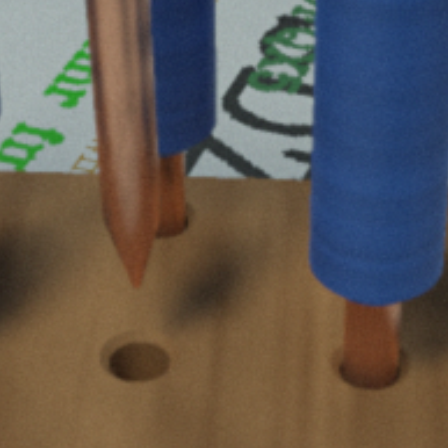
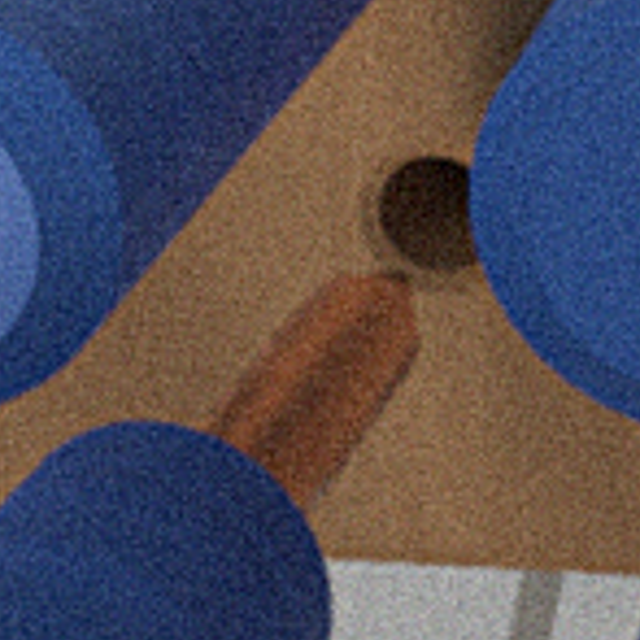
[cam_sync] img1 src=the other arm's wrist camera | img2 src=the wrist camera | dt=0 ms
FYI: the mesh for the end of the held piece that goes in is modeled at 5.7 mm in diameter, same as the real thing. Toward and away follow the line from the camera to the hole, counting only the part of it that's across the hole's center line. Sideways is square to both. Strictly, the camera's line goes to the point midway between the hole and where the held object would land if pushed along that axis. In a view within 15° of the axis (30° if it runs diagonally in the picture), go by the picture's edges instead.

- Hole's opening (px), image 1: (139, 355)
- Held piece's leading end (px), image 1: (136, 285)
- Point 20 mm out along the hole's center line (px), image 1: (132, 196)
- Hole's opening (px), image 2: (435, 219)
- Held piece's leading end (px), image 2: (400, 279)
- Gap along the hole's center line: 9.1 mm
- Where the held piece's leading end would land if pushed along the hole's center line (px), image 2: (437, 220)
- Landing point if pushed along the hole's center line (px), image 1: (139, 355)

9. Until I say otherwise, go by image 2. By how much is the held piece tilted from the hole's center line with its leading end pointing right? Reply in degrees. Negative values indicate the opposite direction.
2

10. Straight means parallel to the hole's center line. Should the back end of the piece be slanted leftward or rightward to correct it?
It should be slanted rightward.

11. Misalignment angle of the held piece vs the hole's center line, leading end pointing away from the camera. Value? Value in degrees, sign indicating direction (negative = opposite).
1

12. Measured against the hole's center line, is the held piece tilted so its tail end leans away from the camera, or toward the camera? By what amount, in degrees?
1 deg toward

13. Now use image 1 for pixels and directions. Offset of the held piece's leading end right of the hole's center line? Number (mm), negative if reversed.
0.1
